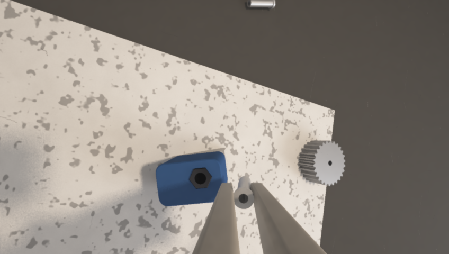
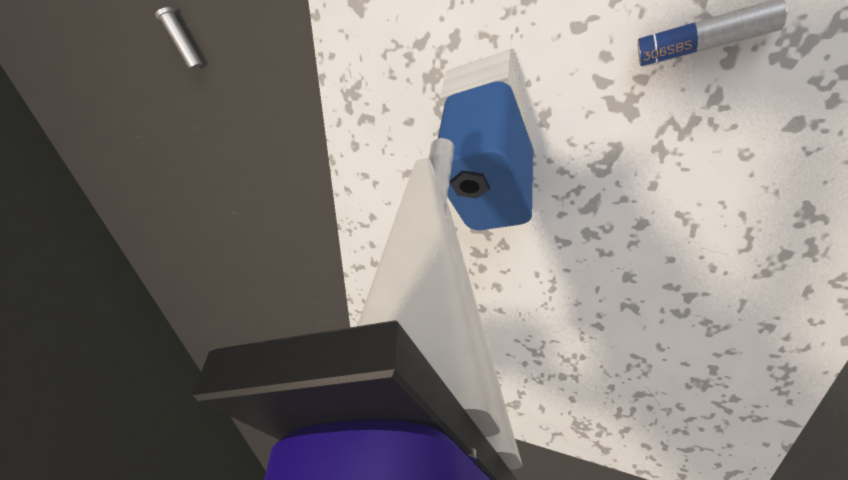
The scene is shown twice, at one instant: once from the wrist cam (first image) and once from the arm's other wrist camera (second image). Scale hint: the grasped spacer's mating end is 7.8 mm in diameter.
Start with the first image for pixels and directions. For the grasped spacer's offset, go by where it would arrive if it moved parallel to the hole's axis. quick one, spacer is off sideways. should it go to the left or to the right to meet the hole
to the left
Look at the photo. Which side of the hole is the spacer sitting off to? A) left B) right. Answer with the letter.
B
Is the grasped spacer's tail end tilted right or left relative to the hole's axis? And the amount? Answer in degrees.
left, 2 deg
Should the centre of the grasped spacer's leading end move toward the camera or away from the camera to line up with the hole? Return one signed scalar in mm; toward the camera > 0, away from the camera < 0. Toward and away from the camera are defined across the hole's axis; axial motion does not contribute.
-10.3
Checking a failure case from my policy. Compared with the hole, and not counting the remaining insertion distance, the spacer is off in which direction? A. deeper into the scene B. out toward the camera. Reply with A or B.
B
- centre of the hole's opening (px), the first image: (200, 178)
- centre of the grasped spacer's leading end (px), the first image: (244, 182)
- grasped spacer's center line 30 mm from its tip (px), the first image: (243, 198)
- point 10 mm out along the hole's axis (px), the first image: (197, 182)
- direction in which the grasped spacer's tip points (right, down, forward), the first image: [0.12, -0.02, 0.99]
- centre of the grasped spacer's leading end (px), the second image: (442, 146)
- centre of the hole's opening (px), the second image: (469, 186)
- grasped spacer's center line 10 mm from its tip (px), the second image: (438, 170)
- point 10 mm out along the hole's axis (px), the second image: (466, 206)
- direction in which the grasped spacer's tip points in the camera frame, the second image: [0.15, -0.85, 0.51]
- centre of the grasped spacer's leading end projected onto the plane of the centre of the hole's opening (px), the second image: (446, 128)
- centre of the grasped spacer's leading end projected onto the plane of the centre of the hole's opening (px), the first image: (244, 178)
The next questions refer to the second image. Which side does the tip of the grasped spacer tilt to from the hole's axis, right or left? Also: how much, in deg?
left, 1 deg
